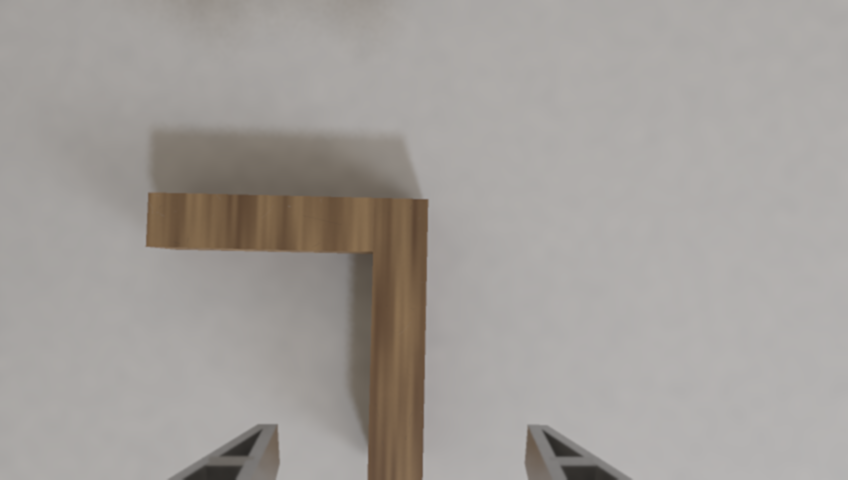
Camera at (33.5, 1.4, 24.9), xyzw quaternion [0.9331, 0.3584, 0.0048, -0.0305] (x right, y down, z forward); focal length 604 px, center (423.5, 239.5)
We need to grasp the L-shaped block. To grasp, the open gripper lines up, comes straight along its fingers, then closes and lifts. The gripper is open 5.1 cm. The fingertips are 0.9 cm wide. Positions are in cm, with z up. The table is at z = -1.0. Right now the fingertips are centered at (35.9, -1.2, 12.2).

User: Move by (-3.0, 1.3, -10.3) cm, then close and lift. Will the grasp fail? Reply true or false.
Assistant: false
